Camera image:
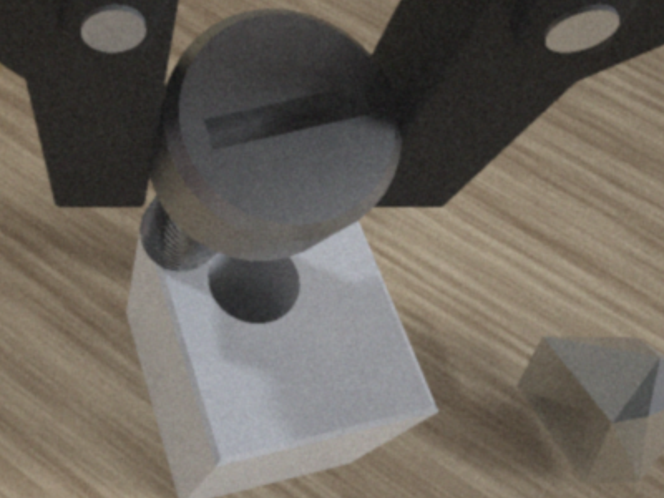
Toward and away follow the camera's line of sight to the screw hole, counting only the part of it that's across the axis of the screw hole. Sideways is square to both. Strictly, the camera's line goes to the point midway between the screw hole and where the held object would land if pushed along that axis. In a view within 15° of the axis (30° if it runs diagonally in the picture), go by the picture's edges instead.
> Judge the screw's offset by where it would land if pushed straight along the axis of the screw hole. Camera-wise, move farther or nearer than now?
Nearer
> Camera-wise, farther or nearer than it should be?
Farther
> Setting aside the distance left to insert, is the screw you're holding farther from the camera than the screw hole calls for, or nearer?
Farther
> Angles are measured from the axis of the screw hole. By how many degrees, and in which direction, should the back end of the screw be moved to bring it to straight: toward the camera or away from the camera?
9°, away from the camera
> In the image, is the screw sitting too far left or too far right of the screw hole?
Left
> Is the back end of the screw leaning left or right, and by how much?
Right, 10°
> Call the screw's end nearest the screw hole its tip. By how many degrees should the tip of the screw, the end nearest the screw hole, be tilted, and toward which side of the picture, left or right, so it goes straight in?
10° to the right
